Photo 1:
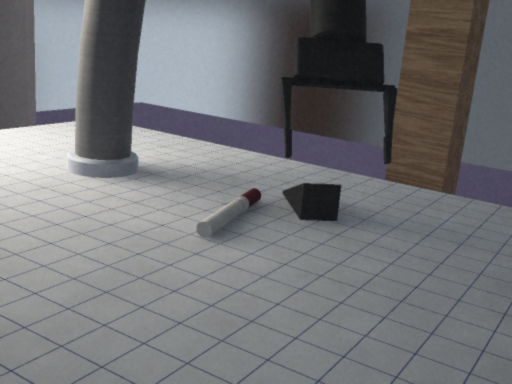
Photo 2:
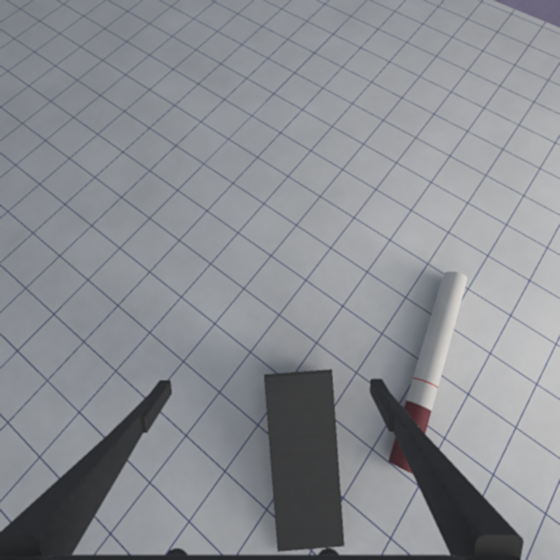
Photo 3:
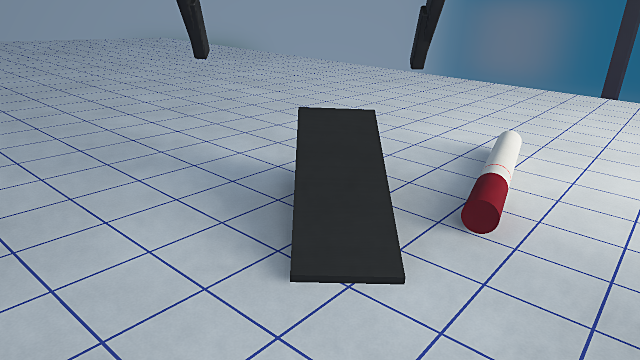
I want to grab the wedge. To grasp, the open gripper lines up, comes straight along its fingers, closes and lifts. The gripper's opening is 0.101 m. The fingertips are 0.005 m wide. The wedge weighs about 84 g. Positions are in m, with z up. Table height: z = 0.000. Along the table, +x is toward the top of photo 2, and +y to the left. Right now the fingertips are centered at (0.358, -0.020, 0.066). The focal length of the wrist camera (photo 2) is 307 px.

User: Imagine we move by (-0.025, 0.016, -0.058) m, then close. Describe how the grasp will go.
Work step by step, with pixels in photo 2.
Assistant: Open fingertips: (174, 425) and (326, 425)
Their height above the table: 0.008 m
Way in: a finger hits the wedge at (332, 452).
Answer: A finger hits the wedge on the way in.

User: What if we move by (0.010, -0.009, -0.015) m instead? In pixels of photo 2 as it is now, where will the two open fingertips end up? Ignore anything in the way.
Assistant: (199, 368) and (377, 367)

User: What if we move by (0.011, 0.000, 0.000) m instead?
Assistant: (174, 365) and (367, 363)

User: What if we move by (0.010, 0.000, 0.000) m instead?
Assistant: (174, 366) and (367, 365)
